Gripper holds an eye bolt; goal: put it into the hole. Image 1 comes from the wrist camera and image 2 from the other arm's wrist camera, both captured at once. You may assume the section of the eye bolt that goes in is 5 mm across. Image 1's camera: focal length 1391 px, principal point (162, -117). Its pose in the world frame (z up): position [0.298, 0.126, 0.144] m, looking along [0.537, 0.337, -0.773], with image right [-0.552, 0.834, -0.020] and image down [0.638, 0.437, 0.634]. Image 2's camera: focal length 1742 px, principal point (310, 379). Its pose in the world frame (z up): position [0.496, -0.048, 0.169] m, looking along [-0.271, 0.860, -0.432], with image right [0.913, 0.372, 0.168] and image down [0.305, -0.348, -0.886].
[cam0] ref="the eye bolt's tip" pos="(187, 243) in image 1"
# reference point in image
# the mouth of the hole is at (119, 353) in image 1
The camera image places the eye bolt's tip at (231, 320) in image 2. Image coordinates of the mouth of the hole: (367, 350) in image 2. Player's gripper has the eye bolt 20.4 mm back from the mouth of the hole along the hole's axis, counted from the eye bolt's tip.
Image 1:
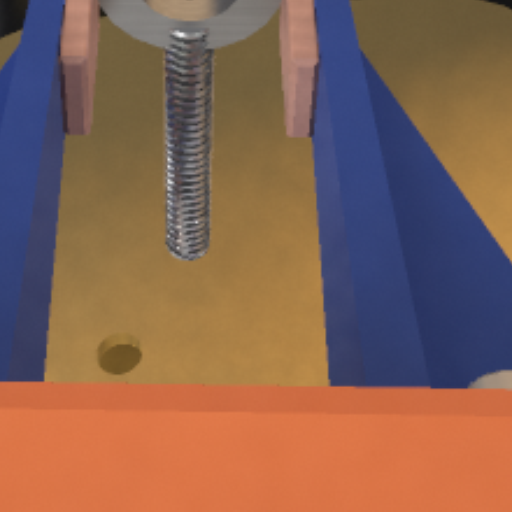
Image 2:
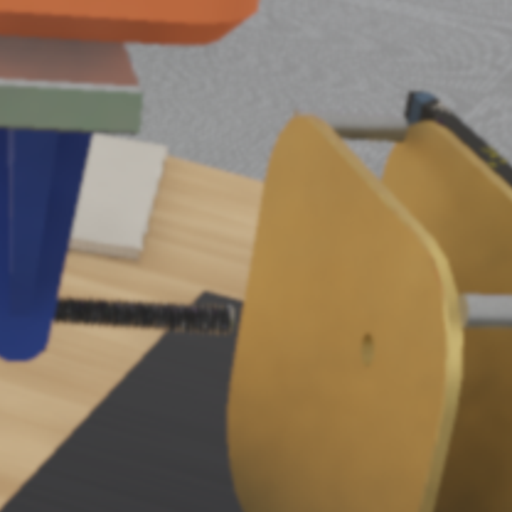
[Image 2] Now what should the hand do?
Tilt the eye bolt's rear end 2.2 degrees toward the bottom of the picture and 6.1 degrees nearer to the camera, pivoting on its tip. Shift the eye bolt 4.5 mm toward the bottom of the picture and 9.4 mm nearer to the camera. Then slide it straight in.
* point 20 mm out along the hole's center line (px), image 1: (93, 251)
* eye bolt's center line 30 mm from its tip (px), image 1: (189, 49)
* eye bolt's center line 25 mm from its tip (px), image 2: (78, 311)
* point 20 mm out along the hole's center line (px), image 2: (251, 348)
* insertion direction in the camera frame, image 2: [0.94, 0.01, 0.35]
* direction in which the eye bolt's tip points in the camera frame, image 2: [0.97, 0.05, 0.25]
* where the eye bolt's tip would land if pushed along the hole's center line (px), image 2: (346, 322)
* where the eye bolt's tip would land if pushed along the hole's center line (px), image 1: (206, 348)
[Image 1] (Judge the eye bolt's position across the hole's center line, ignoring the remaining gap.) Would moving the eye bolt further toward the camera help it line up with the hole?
No
